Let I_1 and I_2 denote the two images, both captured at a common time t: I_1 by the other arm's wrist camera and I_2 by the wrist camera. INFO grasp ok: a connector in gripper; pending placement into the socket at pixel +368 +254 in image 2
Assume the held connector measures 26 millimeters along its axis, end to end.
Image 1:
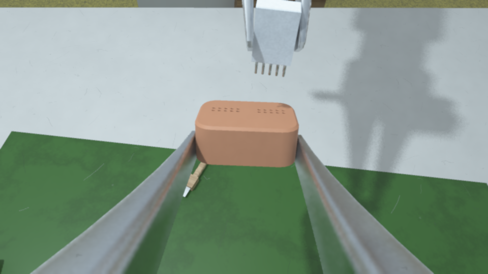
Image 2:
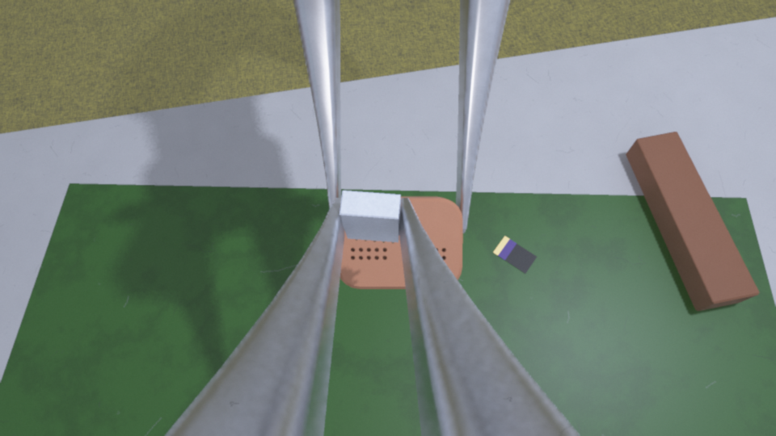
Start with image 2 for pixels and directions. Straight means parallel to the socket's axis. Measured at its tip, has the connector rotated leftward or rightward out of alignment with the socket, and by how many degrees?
Rightward, 2°
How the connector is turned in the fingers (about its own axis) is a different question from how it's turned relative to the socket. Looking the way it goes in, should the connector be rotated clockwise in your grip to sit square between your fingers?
No
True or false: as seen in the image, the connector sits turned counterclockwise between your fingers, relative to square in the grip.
False
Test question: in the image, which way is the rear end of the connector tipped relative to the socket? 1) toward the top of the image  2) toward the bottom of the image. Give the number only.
1
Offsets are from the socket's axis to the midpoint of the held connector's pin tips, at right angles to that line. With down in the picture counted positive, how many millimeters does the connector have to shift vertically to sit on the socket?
8 mm
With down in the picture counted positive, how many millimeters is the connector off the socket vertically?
-8 mm
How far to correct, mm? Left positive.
2 mm
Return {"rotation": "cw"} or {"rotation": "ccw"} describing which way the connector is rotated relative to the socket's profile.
{"rotation": "cw"}
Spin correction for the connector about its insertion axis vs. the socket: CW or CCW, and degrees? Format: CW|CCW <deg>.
CCW 5
